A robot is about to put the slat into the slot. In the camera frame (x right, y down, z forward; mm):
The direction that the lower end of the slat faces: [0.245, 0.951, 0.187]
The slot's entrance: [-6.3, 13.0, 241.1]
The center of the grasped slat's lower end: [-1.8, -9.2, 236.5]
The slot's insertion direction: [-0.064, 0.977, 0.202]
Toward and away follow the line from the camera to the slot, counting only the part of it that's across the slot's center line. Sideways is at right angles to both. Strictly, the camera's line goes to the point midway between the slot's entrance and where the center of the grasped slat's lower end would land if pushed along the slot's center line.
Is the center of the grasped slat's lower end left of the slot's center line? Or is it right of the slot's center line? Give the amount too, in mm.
Right, 3.0 mm

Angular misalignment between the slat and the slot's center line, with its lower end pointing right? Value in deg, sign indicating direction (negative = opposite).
18

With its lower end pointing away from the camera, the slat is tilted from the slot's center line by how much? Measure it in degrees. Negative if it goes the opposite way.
-1
